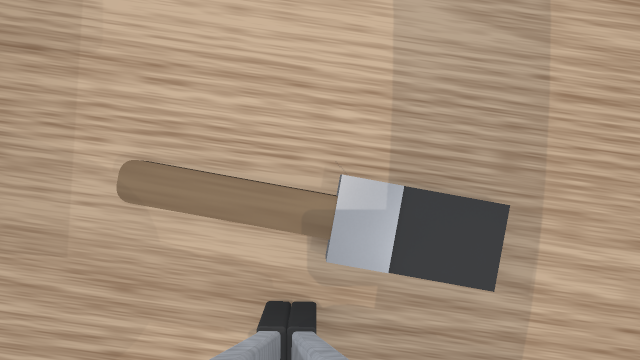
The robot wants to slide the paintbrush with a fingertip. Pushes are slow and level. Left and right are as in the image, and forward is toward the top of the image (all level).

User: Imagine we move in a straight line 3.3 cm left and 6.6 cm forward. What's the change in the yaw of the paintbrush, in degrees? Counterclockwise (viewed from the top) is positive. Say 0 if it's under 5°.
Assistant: -19
